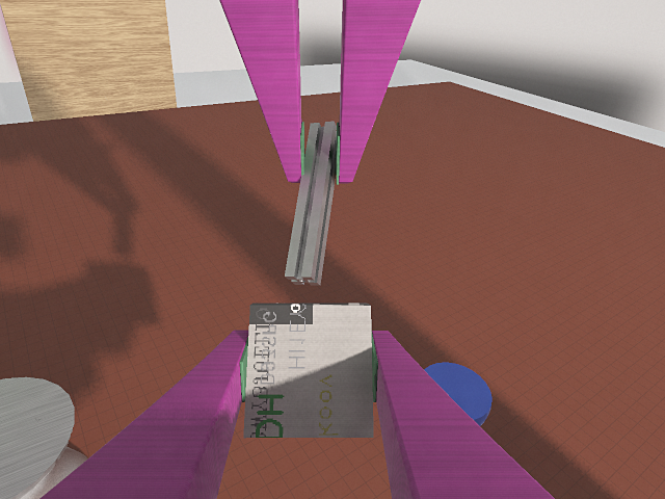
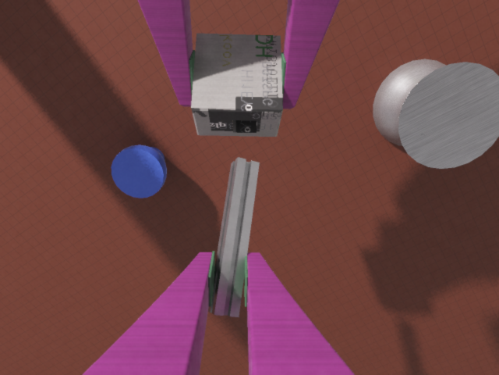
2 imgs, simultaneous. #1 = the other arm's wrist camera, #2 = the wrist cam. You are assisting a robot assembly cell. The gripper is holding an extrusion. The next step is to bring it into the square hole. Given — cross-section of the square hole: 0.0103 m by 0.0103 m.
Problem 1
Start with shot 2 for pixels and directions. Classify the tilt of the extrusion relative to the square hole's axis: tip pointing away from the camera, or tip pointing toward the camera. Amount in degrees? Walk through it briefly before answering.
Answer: If it were straight, the extrusion would be seen about 66° from end-on
It's seen about 71° from end-on
Its rear end leans 71 - 66 = 5° away from the camera, so its tip points toward the camera
Answer: toward, 5 deg
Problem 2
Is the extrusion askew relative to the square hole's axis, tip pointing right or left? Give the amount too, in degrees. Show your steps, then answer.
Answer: Tip at (245, 162)
50 mm back along its center line: (228, 277)
If it were straight, that would be at (243, 278)
The difference has a component of 15.7 px left
At about 2.48 px/mm, that's 15.7 / 2.48 = 6.3 mm
Its rear end leans asin(6.3 / 50) = 7° that way, so its tip points right
Answer: right, 7 deg
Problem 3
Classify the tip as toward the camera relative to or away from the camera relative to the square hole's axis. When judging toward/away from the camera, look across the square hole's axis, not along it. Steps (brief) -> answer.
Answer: Shot 2: tip at (245, 162), square hole at (244, 126)
Shot 1: tip at (302, 281), square hole at (301, 308)
Let g be the gap along the axis, d the offset away from shot 2's camera, and s the offset to the right in shot 2
s ≈ 0.2 mm
In shot 2 it looks 15.9 mm out along the axis: 0.87 g + 0.49 d = 15.9
In shot 1 it looks 9.7 mm out along the axis: 0.99 g - 0.14 d = 9.7
Solving: g = 11.5 mm, d = 12.0 mm
Answer: away
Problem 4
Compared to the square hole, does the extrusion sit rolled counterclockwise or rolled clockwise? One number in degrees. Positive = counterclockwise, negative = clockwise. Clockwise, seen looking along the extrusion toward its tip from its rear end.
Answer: -19
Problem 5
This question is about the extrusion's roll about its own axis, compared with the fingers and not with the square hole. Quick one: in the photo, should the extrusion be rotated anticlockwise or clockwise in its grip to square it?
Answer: It should be rotated anticlockwise in its grip.
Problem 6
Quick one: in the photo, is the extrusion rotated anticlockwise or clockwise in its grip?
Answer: It's rotated clockwise in its grip.
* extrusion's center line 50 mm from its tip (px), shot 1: (321, 160)
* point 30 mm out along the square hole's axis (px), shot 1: (303, 221)
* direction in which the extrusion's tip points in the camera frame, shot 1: [-0.13, 0.93, -0.34]
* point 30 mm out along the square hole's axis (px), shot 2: (244, 193)
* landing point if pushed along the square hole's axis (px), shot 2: (245, 139)
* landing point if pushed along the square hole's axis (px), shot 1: (302, 313)
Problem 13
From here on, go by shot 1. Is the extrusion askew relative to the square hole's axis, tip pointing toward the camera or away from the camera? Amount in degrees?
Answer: toward, 4 deg
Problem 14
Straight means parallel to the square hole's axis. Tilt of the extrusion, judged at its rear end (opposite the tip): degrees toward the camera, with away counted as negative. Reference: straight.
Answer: -4°
